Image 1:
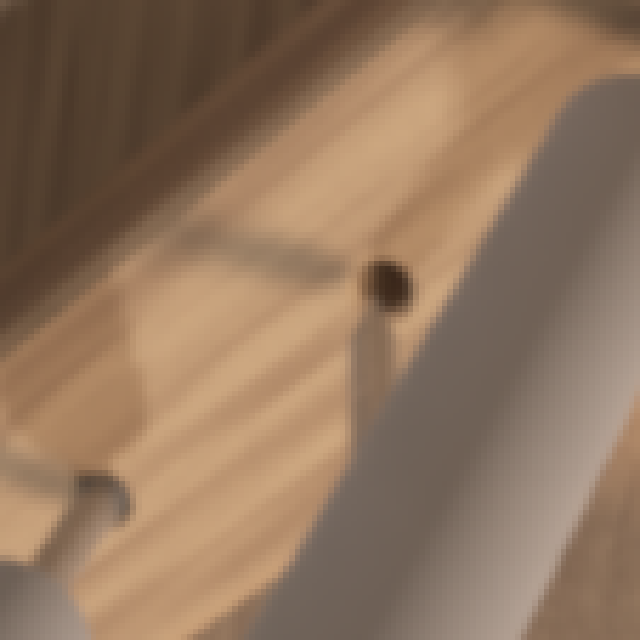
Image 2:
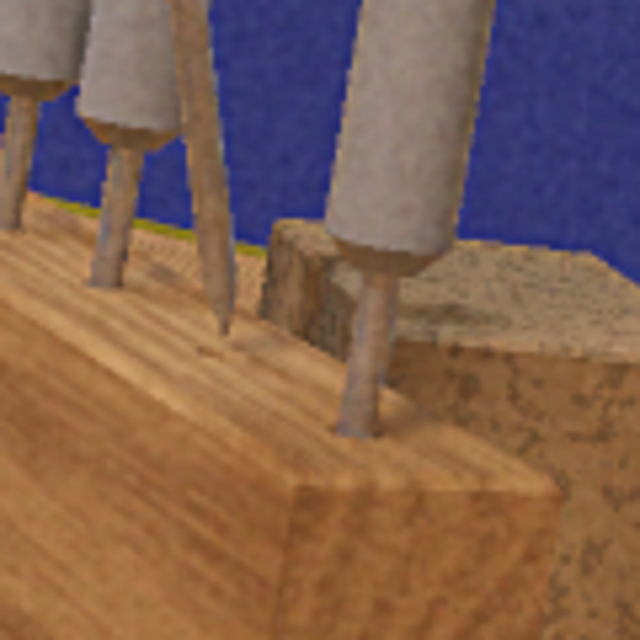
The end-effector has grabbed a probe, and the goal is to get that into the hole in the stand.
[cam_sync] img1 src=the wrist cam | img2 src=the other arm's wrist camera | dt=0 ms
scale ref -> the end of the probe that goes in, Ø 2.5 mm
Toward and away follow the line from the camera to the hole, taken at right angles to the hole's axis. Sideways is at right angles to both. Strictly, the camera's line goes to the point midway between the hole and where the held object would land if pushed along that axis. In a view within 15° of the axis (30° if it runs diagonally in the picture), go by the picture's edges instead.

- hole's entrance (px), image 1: (381, 289)
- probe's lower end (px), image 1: (374, 298)
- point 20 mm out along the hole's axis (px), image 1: (253, 491)
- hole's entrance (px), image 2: (220, 353)
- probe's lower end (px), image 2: (226, 335)
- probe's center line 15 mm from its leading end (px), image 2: (203, 135)
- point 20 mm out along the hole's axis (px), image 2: (268, 73)
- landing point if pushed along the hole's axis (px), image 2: (222, 354)
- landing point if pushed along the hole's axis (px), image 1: (382, 286)

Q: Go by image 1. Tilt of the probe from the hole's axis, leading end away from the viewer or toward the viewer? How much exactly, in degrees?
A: 1° toward

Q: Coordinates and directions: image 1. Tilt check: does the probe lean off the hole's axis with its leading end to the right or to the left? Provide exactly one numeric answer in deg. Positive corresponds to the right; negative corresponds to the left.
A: -19

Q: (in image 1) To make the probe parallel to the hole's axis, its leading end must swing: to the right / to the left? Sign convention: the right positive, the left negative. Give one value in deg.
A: +19

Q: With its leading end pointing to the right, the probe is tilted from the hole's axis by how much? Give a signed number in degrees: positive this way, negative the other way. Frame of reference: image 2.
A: +15

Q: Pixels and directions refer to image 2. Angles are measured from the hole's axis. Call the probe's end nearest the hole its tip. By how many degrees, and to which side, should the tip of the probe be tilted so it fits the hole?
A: 15° to the left

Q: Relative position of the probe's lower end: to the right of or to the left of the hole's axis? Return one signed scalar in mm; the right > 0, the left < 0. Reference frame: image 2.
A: +0.2

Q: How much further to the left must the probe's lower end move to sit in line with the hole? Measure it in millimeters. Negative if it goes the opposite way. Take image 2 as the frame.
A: +0.2

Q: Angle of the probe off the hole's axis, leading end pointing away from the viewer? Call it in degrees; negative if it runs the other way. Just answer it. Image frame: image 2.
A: +13

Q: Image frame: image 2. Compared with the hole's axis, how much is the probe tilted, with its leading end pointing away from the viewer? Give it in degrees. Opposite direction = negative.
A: +13
